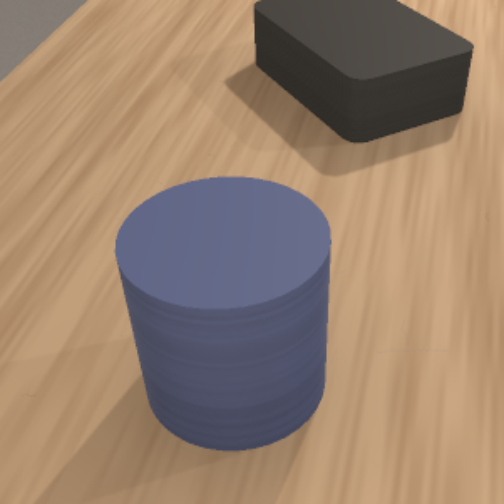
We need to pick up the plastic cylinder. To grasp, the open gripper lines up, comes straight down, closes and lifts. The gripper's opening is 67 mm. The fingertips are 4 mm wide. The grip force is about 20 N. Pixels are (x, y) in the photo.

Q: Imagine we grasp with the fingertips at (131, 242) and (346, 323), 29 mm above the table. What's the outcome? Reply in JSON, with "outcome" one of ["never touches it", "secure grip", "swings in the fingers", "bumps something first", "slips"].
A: {"outcome": "secure grip"}
